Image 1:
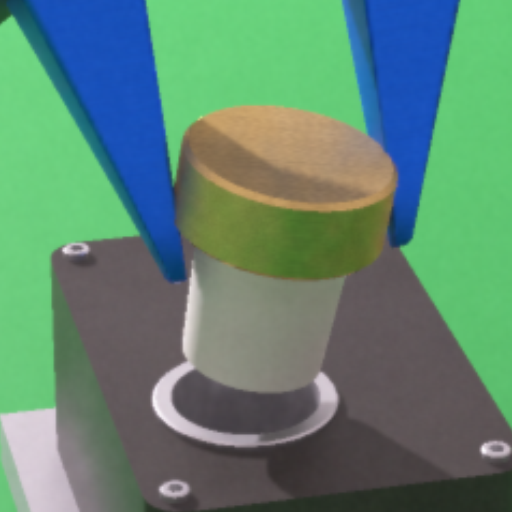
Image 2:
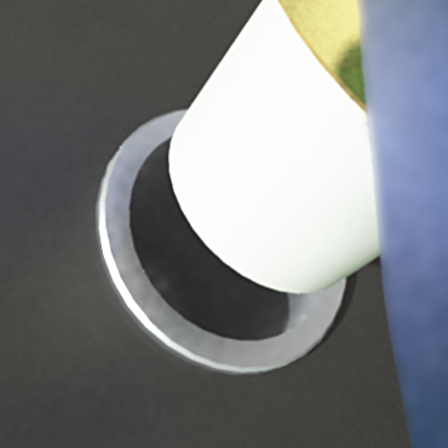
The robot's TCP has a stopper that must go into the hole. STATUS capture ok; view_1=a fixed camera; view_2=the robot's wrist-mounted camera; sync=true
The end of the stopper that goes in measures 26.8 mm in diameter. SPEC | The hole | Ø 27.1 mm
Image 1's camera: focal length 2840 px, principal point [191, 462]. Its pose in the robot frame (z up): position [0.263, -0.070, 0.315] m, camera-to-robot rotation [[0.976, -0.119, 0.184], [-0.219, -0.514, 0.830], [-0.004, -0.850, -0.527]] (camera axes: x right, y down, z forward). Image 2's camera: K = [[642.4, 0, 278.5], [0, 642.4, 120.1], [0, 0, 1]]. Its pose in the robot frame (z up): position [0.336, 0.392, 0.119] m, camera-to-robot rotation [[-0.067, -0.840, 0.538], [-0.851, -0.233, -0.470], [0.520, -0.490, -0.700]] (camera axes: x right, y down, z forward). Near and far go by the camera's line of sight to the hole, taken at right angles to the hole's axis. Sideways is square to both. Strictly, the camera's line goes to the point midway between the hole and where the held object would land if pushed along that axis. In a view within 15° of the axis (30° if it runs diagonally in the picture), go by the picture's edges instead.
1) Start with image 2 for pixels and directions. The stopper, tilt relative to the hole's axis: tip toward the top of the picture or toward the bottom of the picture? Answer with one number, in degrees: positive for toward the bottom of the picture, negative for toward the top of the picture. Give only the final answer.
4

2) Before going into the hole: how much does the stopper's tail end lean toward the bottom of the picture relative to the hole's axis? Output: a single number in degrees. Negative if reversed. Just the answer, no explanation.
-4

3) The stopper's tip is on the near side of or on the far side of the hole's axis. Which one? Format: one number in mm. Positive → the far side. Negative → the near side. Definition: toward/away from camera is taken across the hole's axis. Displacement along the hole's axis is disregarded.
0.7

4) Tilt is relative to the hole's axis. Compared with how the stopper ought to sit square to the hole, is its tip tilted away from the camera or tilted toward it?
Toward it
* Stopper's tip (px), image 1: [251, 355]
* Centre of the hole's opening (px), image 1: [245, 395]
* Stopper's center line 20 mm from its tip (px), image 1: [270, 257]
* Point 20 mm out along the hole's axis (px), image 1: [246, 297]
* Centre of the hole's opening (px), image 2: [237, 225]
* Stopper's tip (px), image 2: [270, 188]
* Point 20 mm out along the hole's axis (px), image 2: [333, 149]
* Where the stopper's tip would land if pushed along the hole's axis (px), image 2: [236, 217]
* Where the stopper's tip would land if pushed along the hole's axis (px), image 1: [251, 394]

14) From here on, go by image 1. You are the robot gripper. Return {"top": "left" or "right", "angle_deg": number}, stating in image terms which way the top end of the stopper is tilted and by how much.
{"top": "right", "angle_deg": 9}

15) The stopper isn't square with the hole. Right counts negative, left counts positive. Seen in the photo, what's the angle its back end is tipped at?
-9°

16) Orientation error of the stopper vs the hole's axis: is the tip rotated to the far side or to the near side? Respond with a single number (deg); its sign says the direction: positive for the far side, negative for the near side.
1
